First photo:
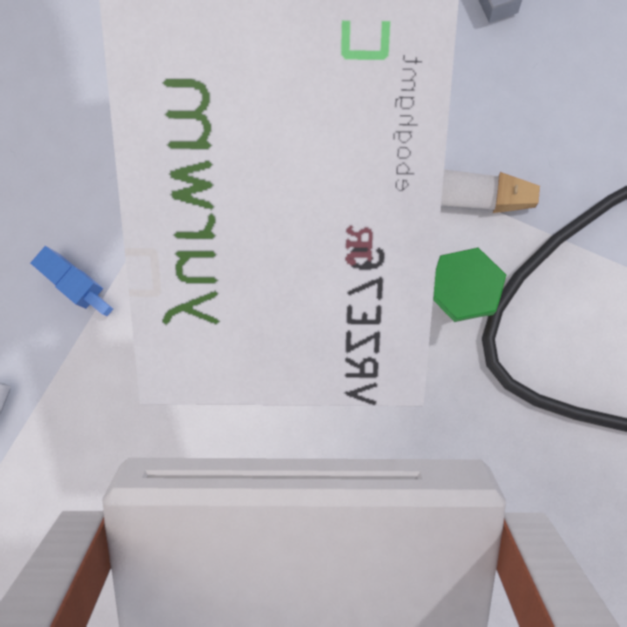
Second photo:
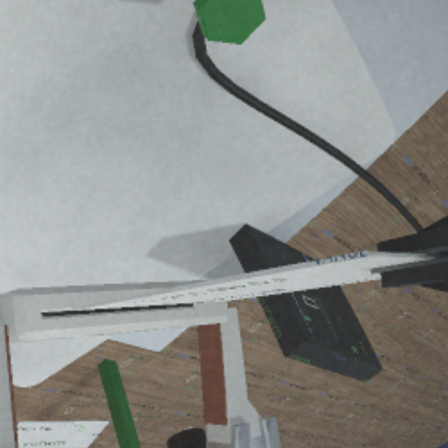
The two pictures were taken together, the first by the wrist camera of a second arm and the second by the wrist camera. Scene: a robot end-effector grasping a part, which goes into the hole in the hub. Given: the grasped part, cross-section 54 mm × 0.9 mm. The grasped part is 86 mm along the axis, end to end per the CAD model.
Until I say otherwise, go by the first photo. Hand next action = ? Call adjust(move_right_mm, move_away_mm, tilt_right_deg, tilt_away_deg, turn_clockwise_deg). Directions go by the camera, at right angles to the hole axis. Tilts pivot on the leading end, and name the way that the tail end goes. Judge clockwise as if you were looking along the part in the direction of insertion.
adjust(0.0, 0.0, 0, 0, 0)
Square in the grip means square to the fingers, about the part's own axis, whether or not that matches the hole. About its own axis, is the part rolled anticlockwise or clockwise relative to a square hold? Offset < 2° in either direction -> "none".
none
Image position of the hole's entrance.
[282, 474]
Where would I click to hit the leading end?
[282, 404]
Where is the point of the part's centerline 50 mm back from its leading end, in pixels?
[280, 132]
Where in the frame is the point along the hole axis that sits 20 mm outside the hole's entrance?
[282, 385]
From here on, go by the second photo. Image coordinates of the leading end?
[157, 303]
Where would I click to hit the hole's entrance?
[125, 308]
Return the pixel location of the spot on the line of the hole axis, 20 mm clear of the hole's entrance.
[166, 301]
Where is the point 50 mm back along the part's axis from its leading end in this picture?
[297, 280]
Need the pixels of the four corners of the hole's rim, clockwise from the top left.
[45, 311], [192, 302], [192, 306], [46, 316]
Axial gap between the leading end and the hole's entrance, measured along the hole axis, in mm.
15.9 mm
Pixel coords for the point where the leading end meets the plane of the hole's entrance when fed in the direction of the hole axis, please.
[125, 308]
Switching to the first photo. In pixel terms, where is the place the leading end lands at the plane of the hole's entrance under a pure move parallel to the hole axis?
[282, 474]
